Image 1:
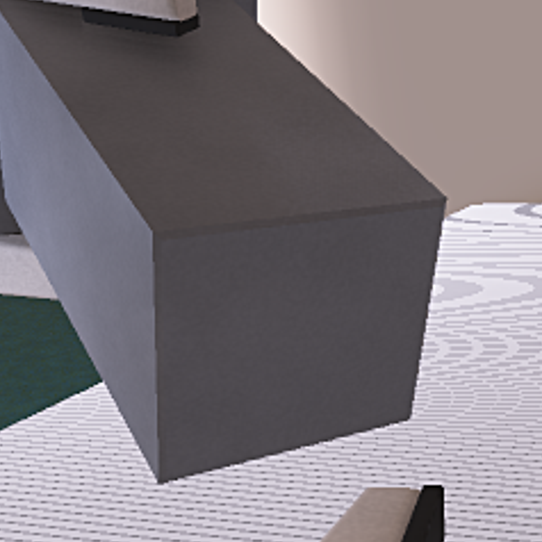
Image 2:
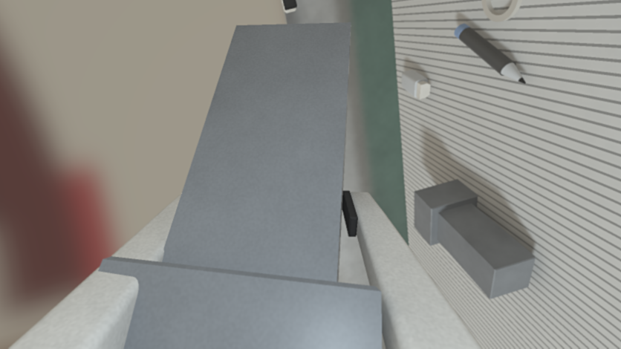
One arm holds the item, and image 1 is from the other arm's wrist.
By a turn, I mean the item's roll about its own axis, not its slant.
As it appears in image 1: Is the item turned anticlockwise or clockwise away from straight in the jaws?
clockwise
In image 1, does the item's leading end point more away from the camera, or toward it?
toward
